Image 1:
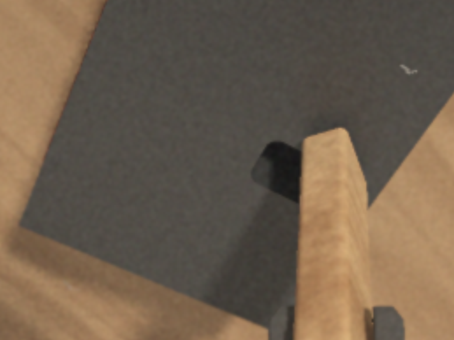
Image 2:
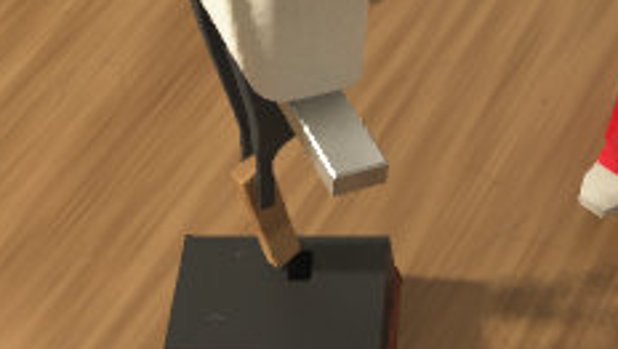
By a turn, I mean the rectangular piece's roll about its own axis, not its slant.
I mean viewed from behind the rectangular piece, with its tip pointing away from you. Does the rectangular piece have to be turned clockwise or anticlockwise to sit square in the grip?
clockwise
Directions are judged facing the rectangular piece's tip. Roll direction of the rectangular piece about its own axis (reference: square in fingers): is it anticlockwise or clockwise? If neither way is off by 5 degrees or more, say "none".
clockwise
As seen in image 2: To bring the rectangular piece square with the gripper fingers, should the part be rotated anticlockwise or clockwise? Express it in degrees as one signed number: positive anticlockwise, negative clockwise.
-18
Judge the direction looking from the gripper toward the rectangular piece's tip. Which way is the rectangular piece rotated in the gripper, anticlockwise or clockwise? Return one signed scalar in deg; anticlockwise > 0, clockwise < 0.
+18
